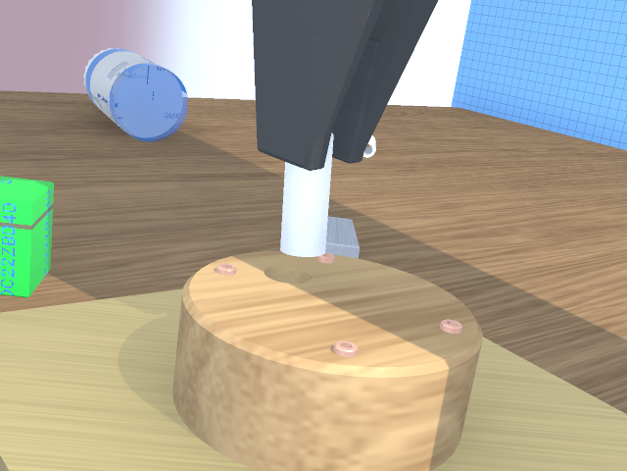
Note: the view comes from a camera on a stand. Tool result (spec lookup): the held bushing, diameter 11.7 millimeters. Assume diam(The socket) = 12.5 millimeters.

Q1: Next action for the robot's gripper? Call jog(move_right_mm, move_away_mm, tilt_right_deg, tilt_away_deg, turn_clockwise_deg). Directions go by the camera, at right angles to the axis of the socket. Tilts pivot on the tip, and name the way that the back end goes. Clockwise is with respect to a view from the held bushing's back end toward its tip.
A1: jog(-3.0, -0.6, 4, -3, 0)
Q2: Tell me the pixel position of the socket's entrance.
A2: (287, 274)
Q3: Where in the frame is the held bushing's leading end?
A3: (302, 250)
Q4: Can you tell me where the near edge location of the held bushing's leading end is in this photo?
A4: (302, 256)
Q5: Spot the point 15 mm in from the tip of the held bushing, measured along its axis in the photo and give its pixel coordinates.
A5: (306, 193)
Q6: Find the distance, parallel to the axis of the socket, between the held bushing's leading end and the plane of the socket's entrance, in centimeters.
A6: 0.7 cm
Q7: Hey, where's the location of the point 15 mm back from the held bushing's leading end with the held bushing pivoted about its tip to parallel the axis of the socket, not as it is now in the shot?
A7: (310, 195)
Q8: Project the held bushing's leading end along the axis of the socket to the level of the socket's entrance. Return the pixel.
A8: (299, 275)
